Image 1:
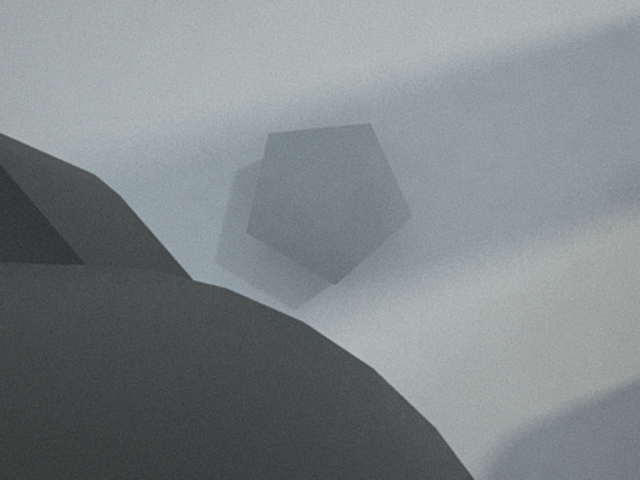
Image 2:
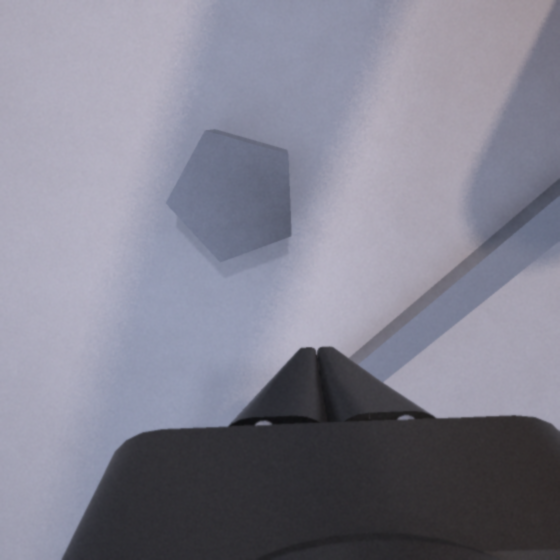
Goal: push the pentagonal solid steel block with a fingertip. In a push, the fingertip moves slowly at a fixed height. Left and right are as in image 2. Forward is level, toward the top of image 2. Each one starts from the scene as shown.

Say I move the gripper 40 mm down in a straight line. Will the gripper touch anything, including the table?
No

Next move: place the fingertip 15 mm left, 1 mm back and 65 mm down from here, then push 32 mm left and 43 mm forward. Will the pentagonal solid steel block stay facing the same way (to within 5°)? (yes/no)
no

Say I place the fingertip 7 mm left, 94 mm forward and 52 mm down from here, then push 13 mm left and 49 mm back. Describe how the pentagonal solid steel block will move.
It slides, and turns clockwise by about 35° (seen from above).

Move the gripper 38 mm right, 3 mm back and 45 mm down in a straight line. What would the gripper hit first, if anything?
Nothing

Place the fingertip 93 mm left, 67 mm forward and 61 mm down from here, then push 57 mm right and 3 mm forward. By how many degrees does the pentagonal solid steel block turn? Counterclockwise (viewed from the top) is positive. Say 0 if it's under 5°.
-38

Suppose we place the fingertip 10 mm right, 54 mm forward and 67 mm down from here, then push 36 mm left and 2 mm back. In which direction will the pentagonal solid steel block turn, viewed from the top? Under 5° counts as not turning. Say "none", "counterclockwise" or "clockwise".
none

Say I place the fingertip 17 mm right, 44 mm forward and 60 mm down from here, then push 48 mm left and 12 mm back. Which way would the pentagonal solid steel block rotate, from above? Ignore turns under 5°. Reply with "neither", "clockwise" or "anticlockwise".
clockwise

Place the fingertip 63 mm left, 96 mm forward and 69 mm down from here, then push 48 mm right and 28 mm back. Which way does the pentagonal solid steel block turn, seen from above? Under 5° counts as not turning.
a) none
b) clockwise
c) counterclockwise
b

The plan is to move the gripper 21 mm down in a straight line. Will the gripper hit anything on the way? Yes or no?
No

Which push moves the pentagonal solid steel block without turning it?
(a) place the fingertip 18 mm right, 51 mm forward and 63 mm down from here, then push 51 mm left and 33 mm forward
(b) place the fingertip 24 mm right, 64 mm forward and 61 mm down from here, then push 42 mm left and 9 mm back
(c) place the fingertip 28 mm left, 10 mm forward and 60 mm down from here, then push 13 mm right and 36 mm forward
(b)
